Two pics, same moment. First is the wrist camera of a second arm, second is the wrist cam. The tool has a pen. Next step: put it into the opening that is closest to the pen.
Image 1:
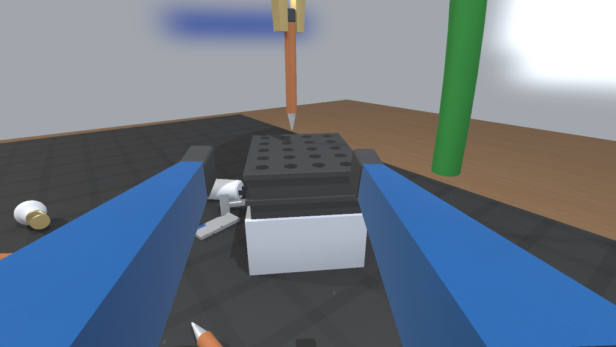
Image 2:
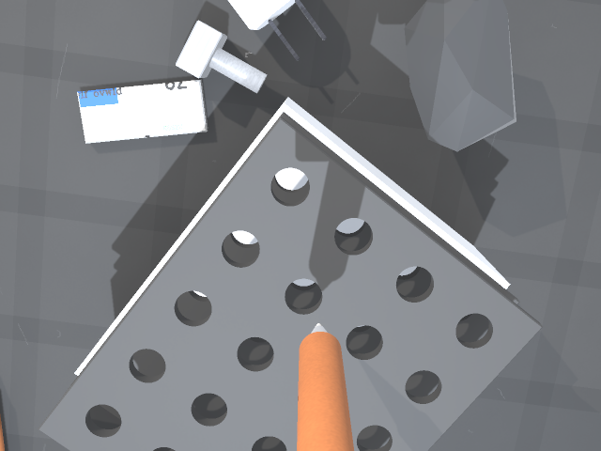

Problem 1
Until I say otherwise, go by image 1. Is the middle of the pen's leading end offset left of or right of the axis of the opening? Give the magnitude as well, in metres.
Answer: Right, 0.0054 m

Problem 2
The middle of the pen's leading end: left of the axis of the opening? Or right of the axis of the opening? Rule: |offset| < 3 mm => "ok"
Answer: Right
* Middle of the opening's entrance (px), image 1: (287, 143)
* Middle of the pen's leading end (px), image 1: (292, 129)
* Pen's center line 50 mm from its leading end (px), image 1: (290, 78)
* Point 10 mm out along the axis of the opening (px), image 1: (286, 133)
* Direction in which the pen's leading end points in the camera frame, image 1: [0.00, 0.93, 0.36]
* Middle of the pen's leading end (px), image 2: (318, 324)
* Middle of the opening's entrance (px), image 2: (303, 296)
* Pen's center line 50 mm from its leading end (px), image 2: (323, 417)
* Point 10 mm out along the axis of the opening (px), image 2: (303, 308)
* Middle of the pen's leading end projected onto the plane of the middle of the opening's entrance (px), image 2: (317, 307)
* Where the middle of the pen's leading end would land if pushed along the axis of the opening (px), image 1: (292, 142)

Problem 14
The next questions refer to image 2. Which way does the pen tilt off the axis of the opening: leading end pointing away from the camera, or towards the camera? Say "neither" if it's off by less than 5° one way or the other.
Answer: neither
